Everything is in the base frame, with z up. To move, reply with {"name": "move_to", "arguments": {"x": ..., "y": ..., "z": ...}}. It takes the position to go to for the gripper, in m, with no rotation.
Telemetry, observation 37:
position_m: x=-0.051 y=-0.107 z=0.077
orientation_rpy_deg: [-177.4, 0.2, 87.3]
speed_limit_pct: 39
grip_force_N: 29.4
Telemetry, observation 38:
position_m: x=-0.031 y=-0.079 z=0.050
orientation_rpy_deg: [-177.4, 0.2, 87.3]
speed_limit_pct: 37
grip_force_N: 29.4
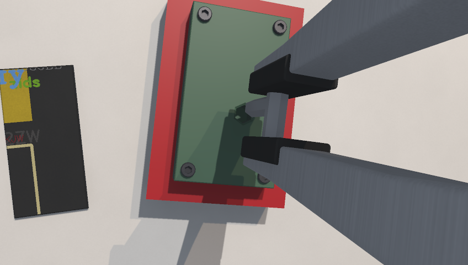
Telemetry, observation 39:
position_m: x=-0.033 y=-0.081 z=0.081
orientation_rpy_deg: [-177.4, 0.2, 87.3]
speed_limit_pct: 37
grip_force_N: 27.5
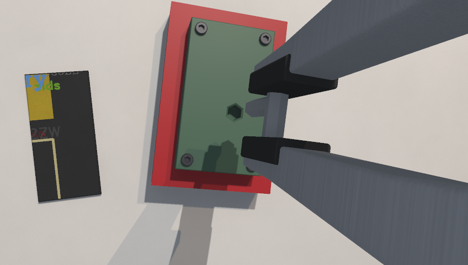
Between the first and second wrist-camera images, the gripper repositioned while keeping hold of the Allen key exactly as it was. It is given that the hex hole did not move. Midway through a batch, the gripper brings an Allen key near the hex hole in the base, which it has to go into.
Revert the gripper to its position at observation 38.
{"name": "move_to", "arguments": {"x": -0.031, "y": -0.079, "z": 0.050}}

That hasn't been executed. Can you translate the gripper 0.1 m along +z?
{"name": "move_to", "arguments": {"x": -0.033, "y": -0.081, "z": 0.181}}

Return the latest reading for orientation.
[-177.4, 0.2, 87.3]
